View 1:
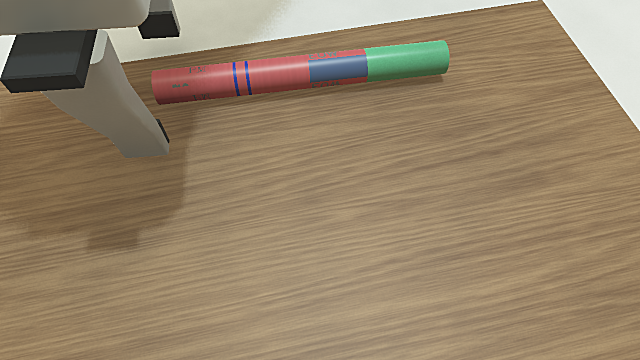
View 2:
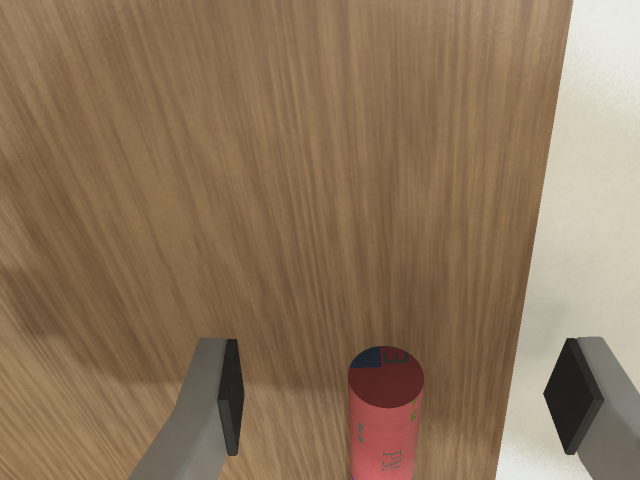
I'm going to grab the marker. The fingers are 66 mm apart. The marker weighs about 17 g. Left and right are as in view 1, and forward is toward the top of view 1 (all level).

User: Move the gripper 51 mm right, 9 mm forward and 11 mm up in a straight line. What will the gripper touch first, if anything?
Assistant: Nothing
